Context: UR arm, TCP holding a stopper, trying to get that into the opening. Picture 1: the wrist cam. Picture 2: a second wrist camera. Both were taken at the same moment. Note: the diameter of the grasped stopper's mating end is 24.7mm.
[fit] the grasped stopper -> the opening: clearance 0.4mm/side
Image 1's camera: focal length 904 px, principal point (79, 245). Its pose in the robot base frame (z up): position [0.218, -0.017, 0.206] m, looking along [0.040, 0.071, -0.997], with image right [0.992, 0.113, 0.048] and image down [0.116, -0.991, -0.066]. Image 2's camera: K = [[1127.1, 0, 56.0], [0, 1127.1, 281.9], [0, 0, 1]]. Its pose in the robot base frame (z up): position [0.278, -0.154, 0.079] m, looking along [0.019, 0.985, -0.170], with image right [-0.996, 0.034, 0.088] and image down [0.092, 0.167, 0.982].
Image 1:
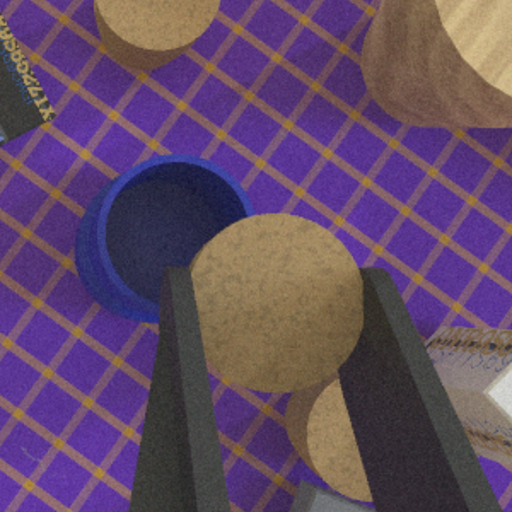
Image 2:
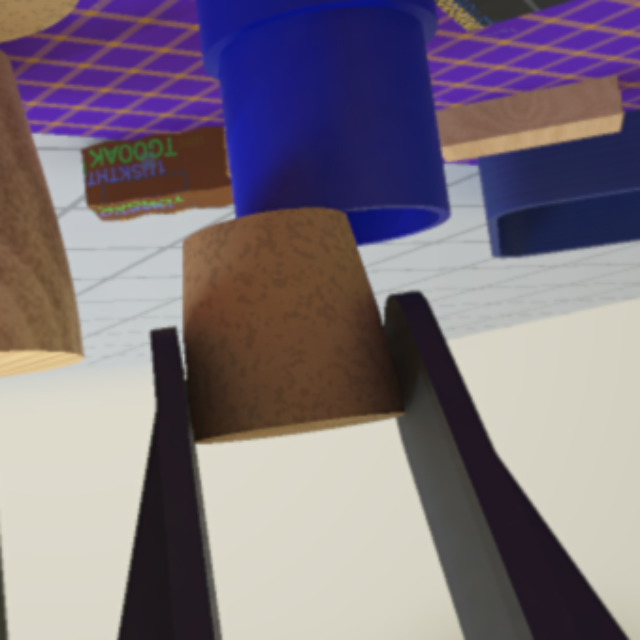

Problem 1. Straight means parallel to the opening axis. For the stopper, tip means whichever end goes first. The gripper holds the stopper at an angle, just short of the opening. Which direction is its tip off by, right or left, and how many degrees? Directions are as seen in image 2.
Left, 3 degrees

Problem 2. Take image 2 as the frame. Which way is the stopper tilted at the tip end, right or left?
Left

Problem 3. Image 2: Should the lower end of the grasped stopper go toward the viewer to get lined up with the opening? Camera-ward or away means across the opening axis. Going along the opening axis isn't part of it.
No
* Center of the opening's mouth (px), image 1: (177, 234)
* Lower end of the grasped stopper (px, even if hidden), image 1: (243, 299)
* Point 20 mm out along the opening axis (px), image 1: (198, 223)
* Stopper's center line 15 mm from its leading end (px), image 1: (261, 301)
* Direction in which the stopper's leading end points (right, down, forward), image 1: [-0.01, 0.04, 1.00]
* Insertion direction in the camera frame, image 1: [-0.05, 0.07, 1.00]
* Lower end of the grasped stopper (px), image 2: (263, 231)
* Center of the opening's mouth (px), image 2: (342, 231)
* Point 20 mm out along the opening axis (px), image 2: (362, 376)
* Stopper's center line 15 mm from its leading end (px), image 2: (283, 346)
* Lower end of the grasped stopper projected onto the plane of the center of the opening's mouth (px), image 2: (262, 223)
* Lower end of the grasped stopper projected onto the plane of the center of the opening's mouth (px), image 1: (242, 299)
